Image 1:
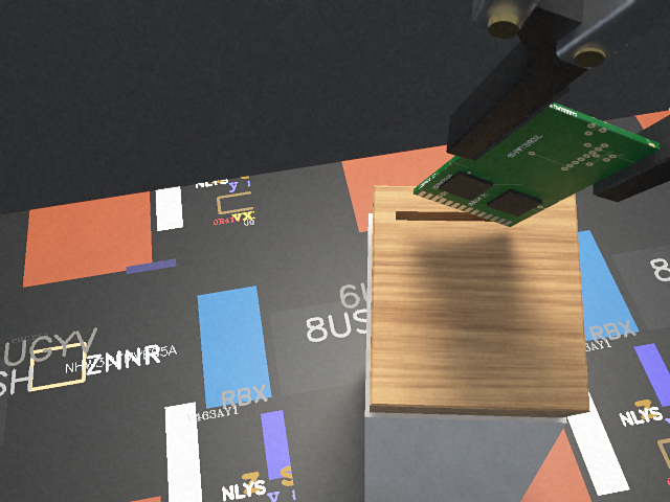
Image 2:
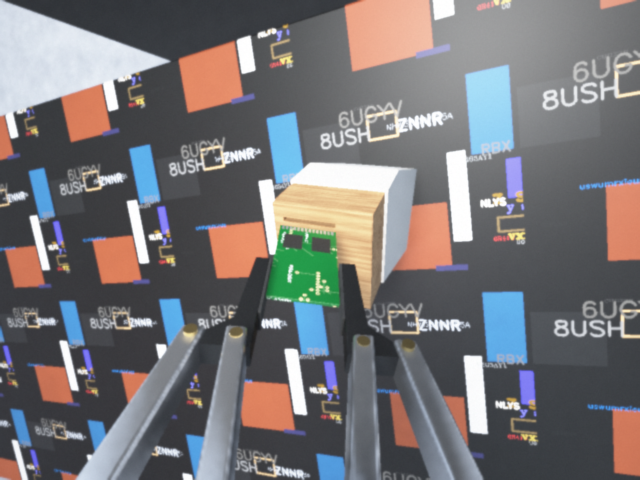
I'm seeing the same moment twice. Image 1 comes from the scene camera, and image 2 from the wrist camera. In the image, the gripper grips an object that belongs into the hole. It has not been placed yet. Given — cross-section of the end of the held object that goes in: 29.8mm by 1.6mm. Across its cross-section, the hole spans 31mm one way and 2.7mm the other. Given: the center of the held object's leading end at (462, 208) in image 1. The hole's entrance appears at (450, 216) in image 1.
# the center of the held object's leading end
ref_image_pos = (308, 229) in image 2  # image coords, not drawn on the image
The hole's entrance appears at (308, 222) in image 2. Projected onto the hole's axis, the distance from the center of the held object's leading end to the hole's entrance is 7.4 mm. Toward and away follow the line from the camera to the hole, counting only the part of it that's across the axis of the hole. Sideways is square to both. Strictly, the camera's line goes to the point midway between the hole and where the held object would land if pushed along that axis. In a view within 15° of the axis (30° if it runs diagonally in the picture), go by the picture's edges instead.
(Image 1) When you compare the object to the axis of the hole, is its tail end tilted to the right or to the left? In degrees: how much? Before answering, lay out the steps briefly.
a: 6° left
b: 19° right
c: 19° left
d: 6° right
Leading end at (462, 208)
50 mm back along its center line: (571, 138)
If it were straight, that would be at (492, 129)
The difference has a component of 79.3 px to the right
At about 4.88 px/mm, that's 79.3 / 4.88 = 16.2 mm
Its tail end leans asin(16.2 / 50) = 19° that way, so its leading end points to the left
So: b
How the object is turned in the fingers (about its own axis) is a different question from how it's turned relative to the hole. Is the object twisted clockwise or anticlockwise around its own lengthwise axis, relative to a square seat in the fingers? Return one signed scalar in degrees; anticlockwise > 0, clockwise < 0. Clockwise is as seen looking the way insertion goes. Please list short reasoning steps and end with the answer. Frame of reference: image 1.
Across its leading end, its midline runs from (413, 191) to (510, 224)
Square in the fingers, that would run from (412, 195) to (510, 221)
So it's rolled about 4° clockwise
So: -4
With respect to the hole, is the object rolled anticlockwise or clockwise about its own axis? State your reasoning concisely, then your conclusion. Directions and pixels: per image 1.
Across its leading end, its midline runs from (413, 191) to (510, 224)
Matched to the hole, that would run from (411, 201) to (510, 215)
So it's rolled about 11° clockwise
So: clockwise
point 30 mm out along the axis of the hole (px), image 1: (463, 177)
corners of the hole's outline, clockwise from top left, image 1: (395, 211), (505, 212), (505, 221), (395, 220)
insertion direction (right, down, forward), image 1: [0.05, 0.28, 0.96]
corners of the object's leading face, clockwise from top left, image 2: (280, 224), (335, 231), (335, 234), (280, 227)
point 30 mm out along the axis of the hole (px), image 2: (285, 250)
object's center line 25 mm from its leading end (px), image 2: (306, 255)
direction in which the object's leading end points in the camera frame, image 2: [0.02, -0.52, 0.85]
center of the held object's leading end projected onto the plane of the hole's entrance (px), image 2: (313, 223)
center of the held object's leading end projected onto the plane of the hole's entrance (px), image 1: (459, 217)
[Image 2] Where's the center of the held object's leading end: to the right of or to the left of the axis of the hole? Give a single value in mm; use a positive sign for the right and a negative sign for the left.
2.1
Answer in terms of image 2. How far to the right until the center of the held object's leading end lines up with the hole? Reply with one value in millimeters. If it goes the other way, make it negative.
-2.1
